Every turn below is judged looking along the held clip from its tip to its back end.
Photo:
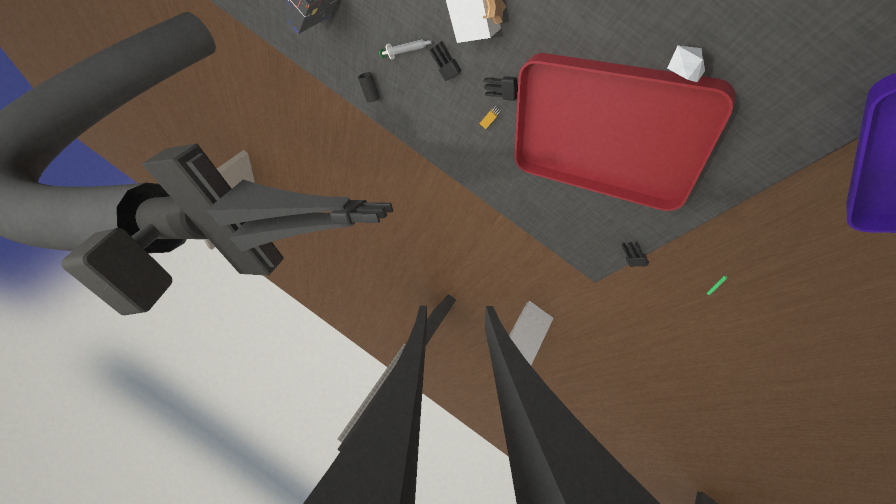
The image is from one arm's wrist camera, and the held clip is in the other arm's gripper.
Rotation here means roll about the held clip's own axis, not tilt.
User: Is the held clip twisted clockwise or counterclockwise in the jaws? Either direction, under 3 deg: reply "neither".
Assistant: clockwise
